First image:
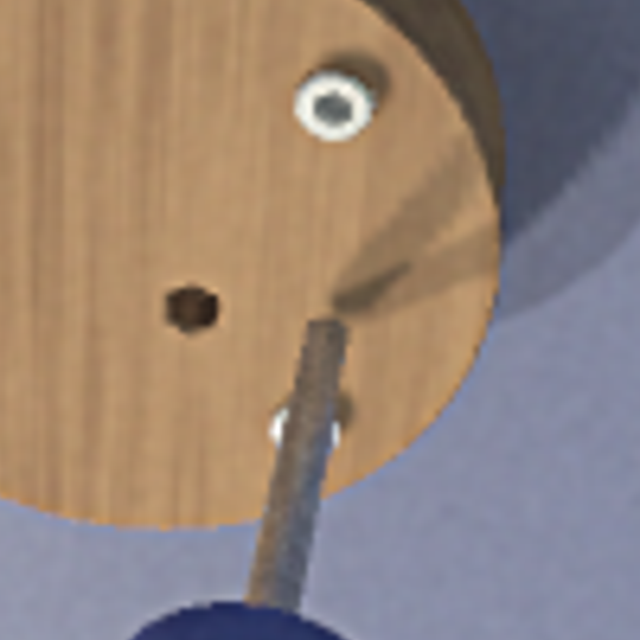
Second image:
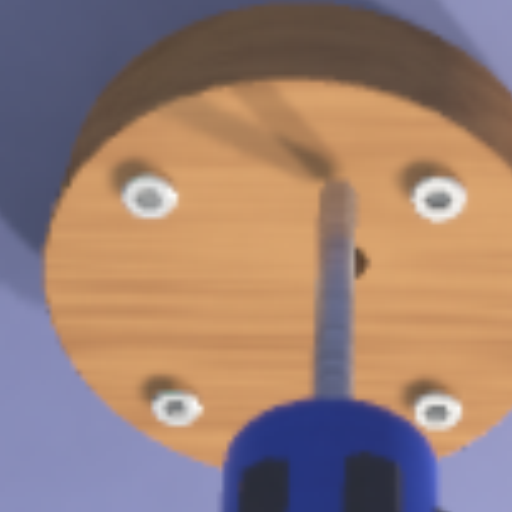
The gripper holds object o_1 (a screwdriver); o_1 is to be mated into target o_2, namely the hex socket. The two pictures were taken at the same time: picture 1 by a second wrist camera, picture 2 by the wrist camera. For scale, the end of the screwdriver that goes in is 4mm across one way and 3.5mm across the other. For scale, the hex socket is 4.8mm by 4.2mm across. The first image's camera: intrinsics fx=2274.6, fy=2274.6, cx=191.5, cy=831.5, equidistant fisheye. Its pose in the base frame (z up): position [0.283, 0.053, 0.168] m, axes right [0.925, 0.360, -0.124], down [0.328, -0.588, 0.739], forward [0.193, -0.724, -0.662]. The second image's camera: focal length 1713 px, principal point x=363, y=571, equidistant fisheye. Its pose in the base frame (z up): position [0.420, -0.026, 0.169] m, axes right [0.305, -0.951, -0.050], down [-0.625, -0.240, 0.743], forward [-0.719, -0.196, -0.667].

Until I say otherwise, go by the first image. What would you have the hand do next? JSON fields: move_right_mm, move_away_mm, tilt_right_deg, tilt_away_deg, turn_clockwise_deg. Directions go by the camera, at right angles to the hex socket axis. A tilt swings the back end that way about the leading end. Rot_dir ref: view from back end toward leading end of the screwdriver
{"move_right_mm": -11.0, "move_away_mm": 1.4, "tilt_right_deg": 2, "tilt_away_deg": -3, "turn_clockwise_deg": -4}
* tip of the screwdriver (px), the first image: x=327, y=332
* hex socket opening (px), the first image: x=193, y=309
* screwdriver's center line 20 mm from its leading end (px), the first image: x=294, y=496
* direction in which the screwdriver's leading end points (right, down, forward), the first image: [0.17, -0.76, 0.63]
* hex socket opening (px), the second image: x=345, y=261
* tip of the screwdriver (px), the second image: x=337, y=190
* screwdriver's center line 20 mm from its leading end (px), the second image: x=334, y=314
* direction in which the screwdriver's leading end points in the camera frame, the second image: [0.01, -0.77, 0.64]
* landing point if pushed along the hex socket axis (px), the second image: x=338, y=181
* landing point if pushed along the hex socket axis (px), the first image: x=329, y=319
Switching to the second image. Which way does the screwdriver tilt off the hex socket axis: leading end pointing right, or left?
left
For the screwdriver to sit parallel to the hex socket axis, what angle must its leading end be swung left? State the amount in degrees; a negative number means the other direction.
-2.8
